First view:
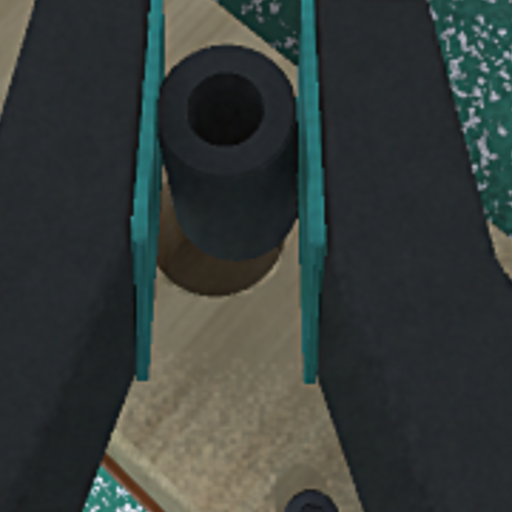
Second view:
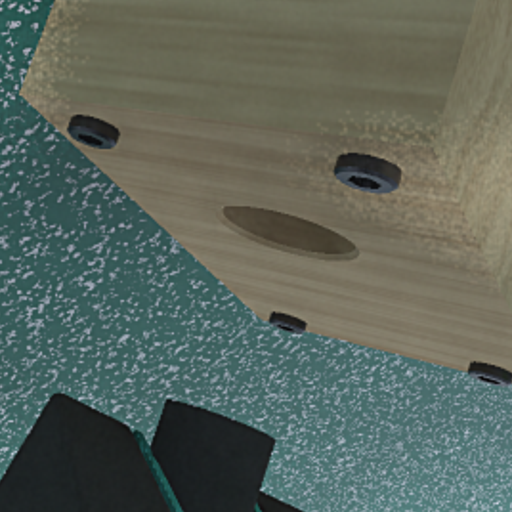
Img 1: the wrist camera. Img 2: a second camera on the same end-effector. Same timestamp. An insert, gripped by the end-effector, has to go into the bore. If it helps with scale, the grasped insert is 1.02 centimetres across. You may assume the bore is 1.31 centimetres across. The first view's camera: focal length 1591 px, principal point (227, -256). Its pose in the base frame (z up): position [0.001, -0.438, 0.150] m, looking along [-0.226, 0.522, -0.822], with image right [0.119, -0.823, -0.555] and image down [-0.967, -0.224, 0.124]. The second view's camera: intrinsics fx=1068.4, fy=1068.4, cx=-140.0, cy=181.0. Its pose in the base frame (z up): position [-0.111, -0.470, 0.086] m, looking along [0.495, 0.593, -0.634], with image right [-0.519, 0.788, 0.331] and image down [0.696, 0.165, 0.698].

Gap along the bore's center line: 21 mm
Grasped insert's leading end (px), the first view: (237, 197)
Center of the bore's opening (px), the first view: (216, 223)
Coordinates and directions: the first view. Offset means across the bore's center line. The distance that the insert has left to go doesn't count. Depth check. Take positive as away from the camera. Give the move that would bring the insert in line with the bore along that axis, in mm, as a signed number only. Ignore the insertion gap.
+5
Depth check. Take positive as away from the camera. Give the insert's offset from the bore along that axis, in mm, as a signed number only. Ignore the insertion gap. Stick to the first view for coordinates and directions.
-5
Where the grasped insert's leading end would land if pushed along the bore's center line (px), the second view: (285, 217)
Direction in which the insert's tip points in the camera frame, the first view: [0.05, 0.58, 0.81]
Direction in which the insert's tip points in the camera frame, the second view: [0.37, -0.91, 0.18]
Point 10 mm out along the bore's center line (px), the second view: (255, 325)
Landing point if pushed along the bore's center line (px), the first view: (248, 276)
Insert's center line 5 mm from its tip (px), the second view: (202, 471)
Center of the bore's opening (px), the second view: (285, 234)
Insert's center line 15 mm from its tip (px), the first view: (227, 125)
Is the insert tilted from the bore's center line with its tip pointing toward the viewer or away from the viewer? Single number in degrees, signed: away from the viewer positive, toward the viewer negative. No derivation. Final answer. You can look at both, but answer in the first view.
0
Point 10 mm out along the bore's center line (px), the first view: (209, 185)
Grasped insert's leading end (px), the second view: (219, 420)
